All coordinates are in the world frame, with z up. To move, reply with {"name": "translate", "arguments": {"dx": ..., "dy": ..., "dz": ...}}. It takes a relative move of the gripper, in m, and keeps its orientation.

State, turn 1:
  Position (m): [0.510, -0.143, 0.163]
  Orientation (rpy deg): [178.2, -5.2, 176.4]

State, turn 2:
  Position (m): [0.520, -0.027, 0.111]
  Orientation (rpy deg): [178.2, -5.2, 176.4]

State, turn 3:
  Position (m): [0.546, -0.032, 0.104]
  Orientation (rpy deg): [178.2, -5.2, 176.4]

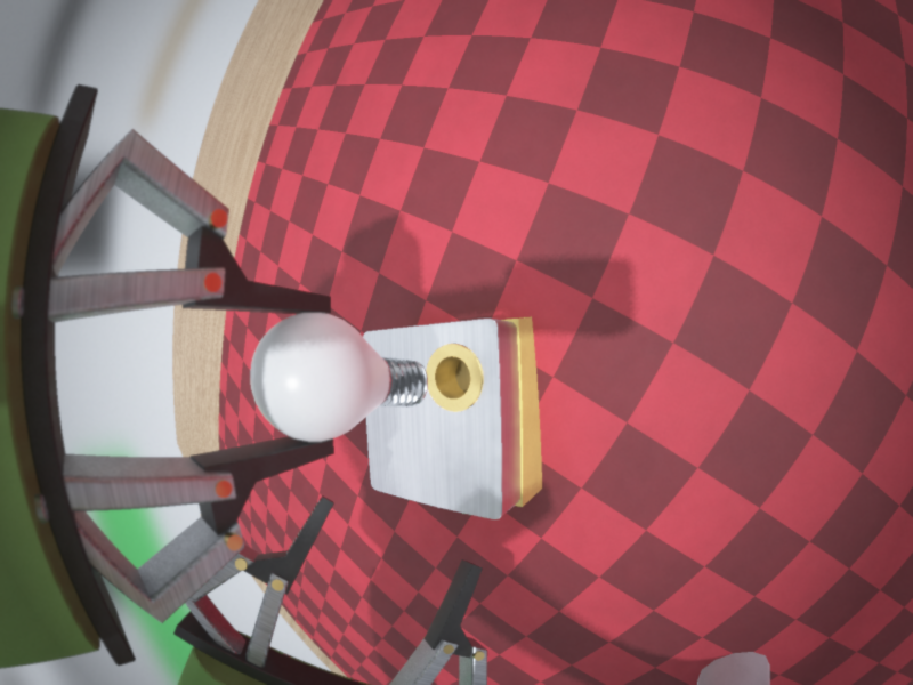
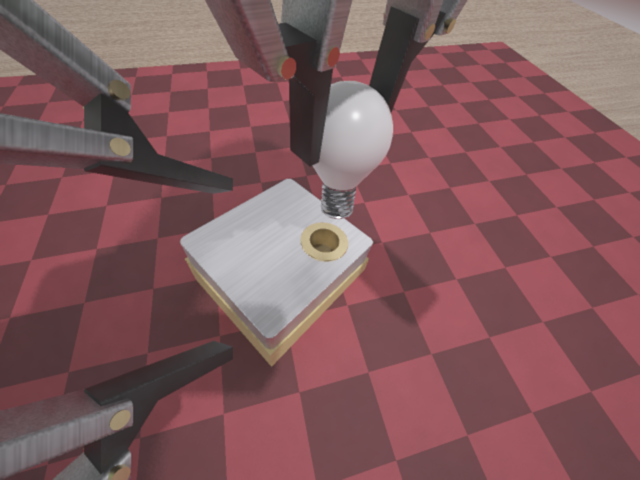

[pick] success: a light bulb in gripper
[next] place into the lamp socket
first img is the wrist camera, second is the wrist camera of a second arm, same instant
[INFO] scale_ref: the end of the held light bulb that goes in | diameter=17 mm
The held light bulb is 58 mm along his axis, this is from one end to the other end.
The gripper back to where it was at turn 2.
{"name": "translate", "arguments": {"dx": -0.026, "dy": 0.005, "dz": 0.007}}
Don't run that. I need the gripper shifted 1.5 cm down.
{"name": "translate", "arguments": {"dx": 0.000, "dy": 0.000, "dz": -0.015}}
